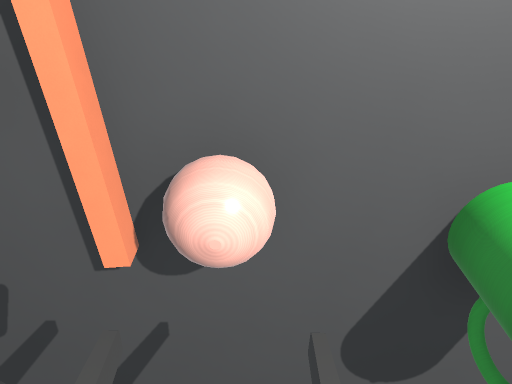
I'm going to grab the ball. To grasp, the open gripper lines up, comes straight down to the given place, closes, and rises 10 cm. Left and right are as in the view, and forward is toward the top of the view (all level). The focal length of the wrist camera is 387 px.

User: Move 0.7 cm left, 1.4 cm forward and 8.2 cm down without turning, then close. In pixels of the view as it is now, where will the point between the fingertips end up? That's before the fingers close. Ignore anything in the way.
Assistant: [214, 193]

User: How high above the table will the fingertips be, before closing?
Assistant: 3.4 cm

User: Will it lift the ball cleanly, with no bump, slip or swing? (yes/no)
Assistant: yes

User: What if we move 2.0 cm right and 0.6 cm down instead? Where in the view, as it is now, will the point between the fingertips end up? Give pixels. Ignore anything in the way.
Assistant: [270, 325]

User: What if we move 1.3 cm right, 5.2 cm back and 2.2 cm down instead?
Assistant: [252, 378]

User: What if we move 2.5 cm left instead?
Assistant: [146, 340]
